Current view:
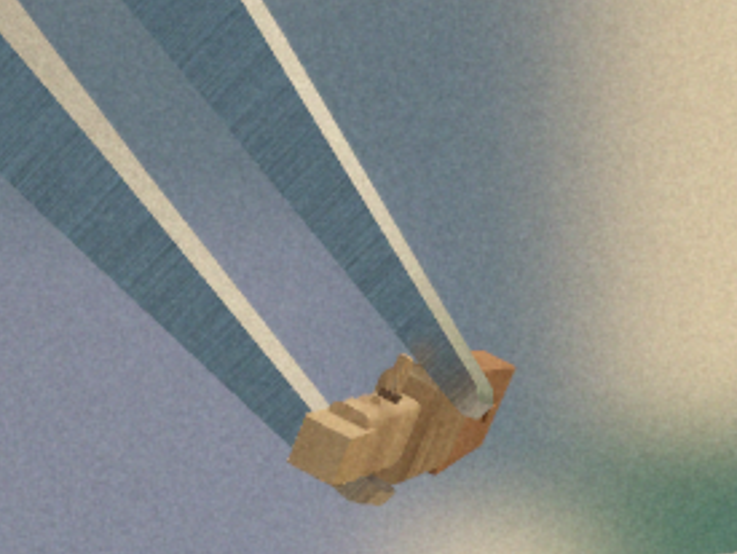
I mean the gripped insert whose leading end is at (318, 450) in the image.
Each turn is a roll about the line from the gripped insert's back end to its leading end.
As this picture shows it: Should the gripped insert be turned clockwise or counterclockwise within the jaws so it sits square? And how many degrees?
clockwise, 24°
